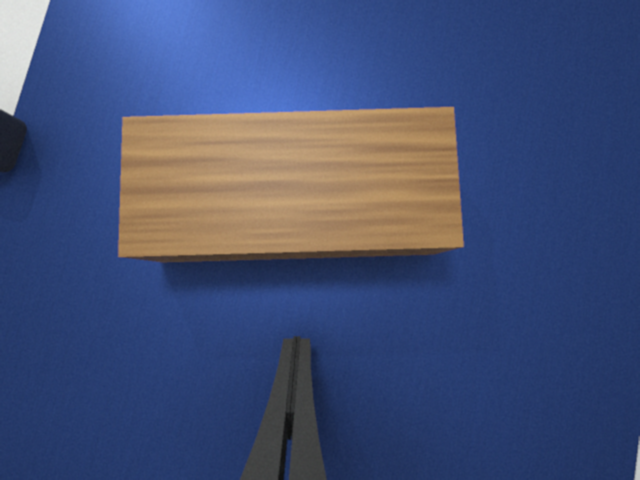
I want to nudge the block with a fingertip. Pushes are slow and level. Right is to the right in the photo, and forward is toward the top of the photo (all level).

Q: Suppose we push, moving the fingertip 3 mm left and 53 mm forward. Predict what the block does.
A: It slides along with almost no turn.

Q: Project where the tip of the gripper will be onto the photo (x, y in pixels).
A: (291, 217)

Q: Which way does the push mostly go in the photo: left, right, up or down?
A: up

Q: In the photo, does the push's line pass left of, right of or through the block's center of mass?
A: Through it
